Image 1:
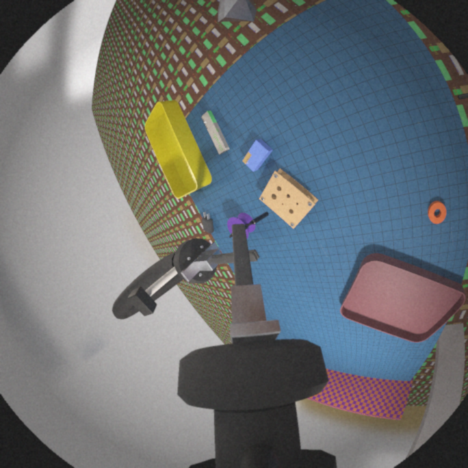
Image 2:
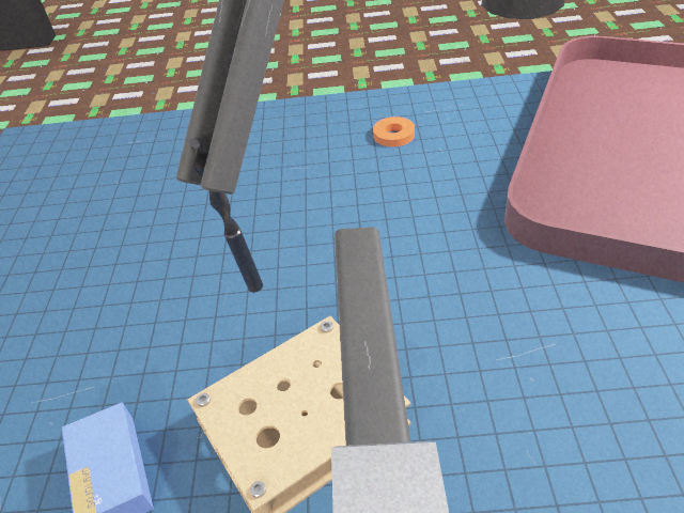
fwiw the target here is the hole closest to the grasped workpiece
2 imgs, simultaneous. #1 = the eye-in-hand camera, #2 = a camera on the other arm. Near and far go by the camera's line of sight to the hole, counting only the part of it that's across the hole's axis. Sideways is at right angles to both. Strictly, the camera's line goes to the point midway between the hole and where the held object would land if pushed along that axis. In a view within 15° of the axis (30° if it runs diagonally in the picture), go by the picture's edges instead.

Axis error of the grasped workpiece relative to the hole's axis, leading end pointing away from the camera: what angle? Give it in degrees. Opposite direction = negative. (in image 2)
0.3

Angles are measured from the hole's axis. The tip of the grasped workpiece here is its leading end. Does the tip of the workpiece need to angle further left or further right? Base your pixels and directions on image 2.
Further left

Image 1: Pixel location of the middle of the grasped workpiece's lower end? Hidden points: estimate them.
(267, 213)

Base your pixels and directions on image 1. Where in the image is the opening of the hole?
(288, 196)

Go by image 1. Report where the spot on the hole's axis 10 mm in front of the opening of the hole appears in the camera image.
(285, 198)

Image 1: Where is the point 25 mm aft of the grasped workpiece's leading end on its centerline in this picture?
(254, 221)

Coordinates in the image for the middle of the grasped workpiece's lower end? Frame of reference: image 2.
(256, 287)

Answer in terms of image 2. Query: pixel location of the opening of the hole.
(283, 384)

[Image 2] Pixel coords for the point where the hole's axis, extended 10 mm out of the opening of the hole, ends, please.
(279, 371)

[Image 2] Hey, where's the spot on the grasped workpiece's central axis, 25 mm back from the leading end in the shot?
(235, 238)

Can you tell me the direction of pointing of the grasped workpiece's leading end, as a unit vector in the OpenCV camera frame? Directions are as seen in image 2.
[0.18, 0.68, 0.71]

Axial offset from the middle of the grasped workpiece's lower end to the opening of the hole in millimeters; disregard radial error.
62.1 mm

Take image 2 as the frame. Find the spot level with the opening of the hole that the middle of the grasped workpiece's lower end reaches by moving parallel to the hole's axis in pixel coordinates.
(283, 384)

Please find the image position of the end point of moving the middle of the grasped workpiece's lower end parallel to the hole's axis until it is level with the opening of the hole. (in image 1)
(288, 196)
